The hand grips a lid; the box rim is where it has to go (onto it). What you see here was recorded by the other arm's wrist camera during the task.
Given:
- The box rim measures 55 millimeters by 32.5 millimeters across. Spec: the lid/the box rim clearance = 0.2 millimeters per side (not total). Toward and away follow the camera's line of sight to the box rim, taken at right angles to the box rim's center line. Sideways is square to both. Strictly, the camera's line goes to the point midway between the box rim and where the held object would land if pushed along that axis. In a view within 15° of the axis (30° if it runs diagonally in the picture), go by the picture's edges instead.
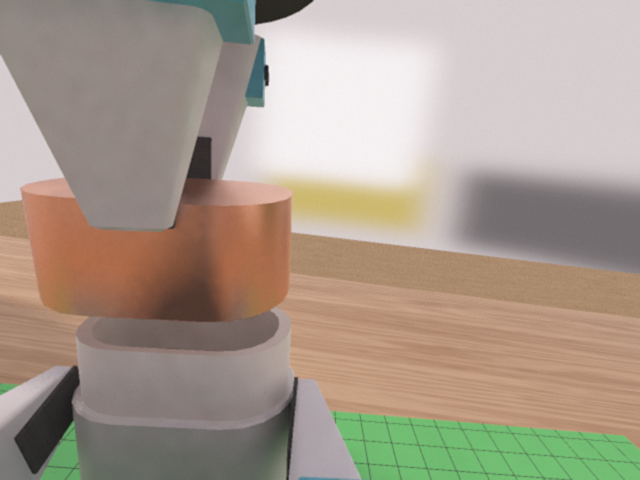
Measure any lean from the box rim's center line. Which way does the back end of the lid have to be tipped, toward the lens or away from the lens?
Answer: Away from the lens

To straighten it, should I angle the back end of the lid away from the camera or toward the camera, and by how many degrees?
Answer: Away from the camera, 4 degrees

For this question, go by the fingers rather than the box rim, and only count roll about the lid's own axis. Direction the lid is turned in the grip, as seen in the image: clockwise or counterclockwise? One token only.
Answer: clockwise

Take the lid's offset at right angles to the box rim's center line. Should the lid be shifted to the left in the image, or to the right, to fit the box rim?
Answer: It should be shifted to the right.

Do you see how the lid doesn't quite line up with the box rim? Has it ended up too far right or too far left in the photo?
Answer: It's ended up too far left.
